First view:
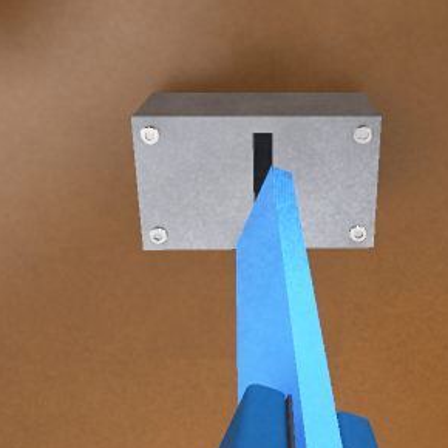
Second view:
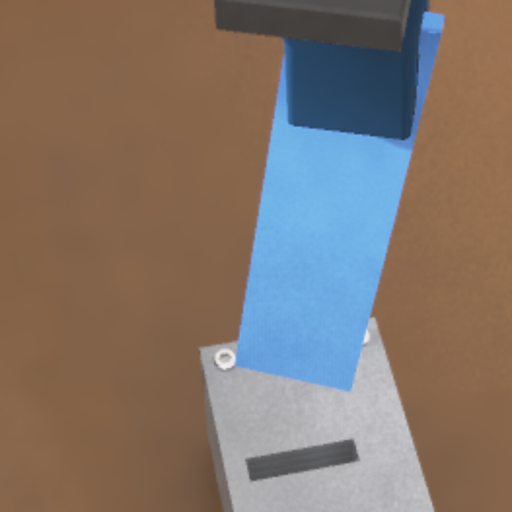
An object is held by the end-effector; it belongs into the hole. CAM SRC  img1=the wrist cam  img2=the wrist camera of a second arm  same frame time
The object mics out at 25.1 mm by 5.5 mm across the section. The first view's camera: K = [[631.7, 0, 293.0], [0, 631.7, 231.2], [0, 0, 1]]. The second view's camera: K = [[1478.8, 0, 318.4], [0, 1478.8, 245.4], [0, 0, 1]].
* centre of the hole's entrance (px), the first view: [263, 173]
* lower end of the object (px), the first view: [262, 209]
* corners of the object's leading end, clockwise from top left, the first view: [271, 165], [291, 172], [255, 250], [236, 244]
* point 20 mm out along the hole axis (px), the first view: [263, 194]
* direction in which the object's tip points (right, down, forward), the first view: [-0.08, -0.52, 0.85]
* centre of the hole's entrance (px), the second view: [302, 459]
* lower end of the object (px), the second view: [294, 369]
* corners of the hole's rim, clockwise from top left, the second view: [245, 458], [353, 438], [359, 460], [250, 481]
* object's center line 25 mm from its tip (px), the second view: [310, 291]
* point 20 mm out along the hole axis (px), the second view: [302, 412]
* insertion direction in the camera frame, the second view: [-0.01, 0.64, 0.77]
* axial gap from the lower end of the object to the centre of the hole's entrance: 36.8 mm
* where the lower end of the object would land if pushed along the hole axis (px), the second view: [295, 461]
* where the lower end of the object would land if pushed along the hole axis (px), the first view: [263, 168]

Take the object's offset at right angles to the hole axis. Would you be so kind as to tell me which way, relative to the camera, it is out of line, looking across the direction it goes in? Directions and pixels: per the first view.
Toward the camera

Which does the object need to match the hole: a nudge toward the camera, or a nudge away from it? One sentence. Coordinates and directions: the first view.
It needs a nudge away from the camera.

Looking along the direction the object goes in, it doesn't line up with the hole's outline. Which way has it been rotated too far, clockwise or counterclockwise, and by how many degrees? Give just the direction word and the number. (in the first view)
clockwise 22

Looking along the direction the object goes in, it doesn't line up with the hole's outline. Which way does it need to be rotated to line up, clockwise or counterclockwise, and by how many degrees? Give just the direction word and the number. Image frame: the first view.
counterclockwise 22

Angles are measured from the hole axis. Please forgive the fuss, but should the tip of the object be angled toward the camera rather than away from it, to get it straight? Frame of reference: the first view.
No

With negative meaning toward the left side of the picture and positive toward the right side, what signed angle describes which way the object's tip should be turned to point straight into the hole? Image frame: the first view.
+3°

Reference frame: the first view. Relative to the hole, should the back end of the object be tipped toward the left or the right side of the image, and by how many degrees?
Toward the left side, 3 degrees

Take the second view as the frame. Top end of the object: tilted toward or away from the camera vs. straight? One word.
away
